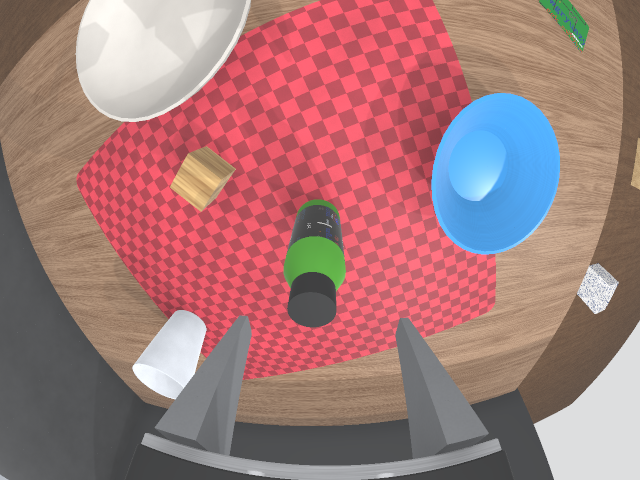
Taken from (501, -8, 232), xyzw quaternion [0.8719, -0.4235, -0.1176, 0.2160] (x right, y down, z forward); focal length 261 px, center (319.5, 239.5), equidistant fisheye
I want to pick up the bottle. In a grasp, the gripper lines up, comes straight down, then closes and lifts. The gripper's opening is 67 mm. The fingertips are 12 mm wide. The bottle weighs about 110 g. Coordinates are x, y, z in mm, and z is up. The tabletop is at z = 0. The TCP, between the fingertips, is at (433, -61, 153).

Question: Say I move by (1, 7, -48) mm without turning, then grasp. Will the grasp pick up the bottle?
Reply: No.

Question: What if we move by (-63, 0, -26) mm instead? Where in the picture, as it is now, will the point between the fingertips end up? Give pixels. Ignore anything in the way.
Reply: (263, 346)

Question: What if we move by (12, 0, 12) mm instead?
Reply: (343, 332)

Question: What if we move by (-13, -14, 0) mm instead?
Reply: (328, 352)

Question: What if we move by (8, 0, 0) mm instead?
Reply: (334, 317)

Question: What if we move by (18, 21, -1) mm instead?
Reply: (310, 278)

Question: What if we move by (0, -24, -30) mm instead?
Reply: (357, 305)

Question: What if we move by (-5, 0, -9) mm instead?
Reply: (317, 319)

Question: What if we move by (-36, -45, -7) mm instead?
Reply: (344, 378)
